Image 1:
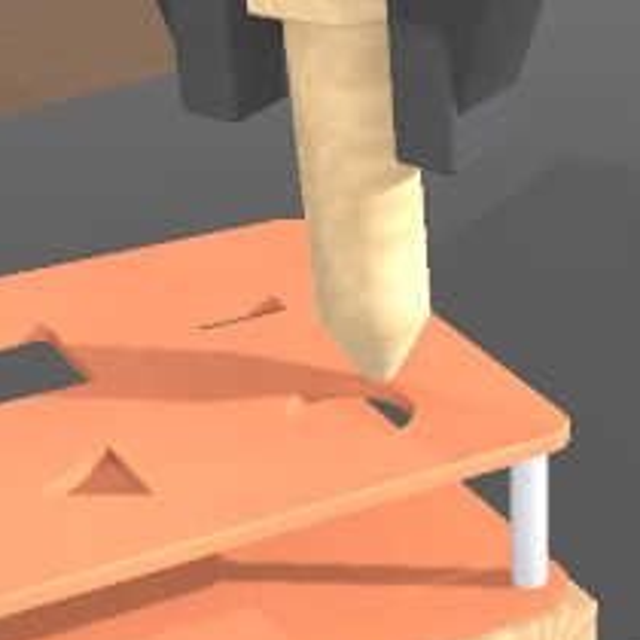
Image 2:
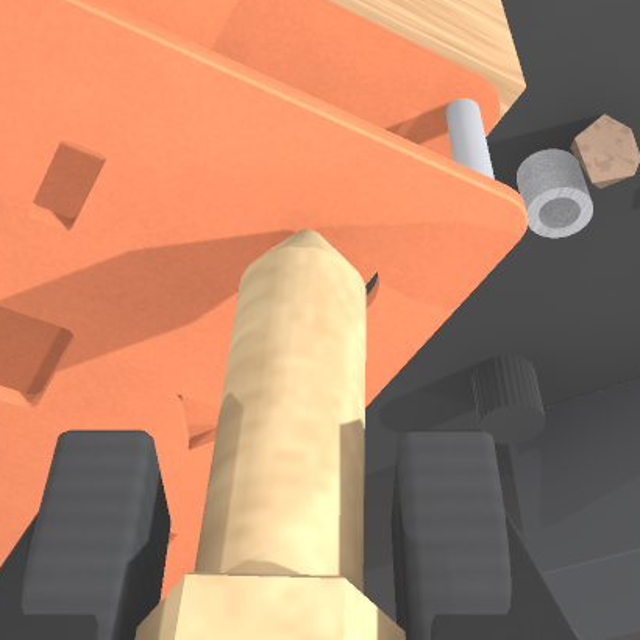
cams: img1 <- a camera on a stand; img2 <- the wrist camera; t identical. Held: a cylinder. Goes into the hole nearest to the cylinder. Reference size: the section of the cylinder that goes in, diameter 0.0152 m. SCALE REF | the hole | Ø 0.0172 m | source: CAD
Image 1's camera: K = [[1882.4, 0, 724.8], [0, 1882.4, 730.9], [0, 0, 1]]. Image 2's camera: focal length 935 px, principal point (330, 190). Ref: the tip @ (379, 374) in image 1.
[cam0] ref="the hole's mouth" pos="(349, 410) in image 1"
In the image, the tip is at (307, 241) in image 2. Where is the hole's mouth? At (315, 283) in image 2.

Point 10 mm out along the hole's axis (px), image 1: (344, 342)
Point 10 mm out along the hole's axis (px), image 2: (314, 340)
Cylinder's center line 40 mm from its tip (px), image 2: (282, 530)
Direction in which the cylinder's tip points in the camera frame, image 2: [0.04, -0.64, 0.77]
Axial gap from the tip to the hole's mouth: 1.3 mm
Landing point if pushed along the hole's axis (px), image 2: (307, 234)
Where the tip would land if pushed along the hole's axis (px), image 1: (379, 382)
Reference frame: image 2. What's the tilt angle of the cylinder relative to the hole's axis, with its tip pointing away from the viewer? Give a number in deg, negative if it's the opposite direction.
0
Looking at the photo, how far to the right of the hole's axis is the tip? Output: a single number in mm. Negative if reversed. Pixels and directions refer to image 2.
-1.2
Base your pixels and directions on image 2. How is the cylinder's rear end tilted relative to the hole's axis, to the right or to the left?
Left
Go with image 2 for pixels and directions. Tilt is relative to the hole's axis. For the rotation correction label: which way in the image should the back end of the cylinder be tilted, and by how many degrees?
Right, 2°
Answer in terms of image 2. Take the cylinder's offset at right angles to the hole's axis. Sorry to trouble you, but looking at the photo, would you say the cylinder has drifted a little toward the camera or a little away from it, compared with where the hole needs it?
toward
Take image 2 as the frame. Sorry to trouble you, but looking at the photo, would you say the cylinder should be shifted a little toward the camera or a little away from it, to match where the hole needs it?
away
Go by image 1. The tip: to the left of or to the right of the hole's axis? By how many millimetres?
Right, 4.3 mm
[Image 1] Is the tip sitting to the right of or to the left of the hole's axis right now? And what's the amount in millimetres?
Right, 4.3 mm
